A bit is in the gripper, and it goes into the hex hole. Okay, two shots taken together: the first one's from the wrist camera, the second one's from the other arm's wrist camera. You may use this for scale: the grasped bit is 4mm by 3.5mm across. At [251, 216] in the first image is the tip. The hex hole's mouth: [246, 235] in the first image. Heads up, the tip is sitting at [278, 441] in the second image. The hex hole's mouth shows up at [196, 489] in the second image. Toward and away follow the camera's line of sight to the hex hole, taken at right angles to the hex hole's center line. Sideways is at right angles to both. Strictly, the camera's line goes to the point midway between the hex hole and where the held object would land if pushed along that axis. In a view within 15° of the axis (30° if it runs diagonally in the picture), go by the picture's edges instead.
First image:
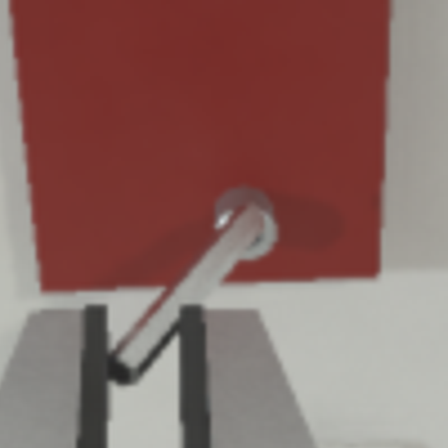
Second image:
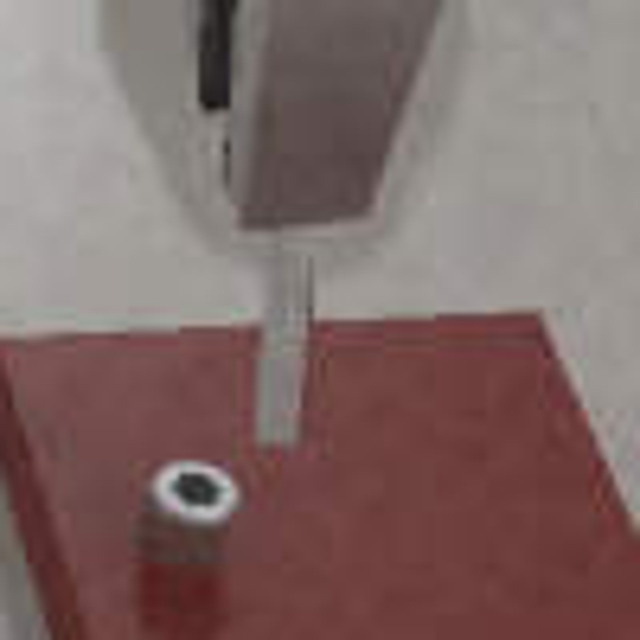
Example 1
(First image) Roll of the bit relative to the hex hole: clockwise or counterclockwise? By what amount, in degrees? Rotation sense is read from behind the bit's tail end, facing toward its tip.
Hard to tell from this view: somewhere between 31° clockwise and 1° counterclockwise. A closer look or another angle would help.
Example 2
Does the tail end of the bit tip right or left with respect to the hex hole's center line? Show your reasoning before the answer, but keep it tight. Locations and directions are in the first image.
Tip at [251, 216]
30 mm back along its center line: [133, 355]
If it were straight, that would be at [272, 361]
The difference has a component of 137.6 px left
At about 10.13 px/mm, that's 137.6 / 10.13 = 13.6 mm
Its tail end leans asin(13.6 / 30) = 27° that way, so its tip points right
Answer: left
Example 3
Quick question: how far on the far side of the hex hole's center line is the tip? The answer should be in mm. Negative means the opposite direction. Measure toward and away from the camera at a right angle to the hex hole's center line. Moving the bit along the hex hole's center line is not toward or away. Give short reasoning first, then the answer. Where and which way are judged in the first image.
The first image: tip at [251, 216], hex hole at [246, 235]
The second image: tip at [278, 441], hex hole at [196, 489]
Let g be the gap along the axis, d the offset away from the first image's camera, and s the offset to the right in the first image
s ≈ 0.9 mm
In the first image it looks -2.1 mm out along the axis: 0.49 g + 0.87 d - 0.01 s = -2.1
In the second image it looks 5.4 mm out along the axis: 0.74 g - 0.35 d - 0.57 s = 5.4
Solving: g = 5.4 mm, d = -5.5 mm
Answer: -5.5
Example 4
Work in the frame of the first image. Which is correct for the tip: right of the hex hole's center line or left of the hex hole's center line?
right
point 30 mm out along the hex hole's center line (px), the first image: [264, 375]
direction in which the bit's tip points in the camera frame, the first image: [0.41, -0.64, 0.66]
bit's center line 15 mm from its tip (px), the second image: [292, 261]
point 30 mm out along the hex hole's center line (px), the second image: [285, 209]
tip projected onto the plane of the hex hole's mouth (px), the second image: [262, 489]
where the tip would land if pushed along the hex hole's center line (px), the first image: [248, 195]
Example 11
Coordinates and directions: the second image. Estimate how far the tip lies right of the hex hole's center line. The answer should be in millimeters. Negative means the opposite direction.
5.1
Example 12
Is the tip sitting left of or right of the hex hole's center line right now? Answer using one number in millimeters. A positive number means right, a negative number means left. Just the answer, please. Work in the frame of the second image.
5.1
